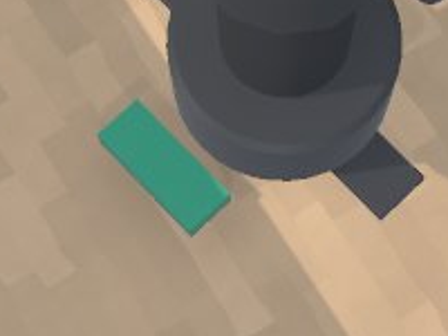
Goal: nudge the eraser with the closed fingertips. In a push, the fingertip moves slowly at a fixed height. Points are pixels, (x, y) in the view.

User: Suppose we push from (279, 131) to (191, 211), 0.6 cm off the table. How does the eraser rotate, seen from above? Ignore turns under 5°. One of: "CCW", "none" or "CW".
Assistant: CW
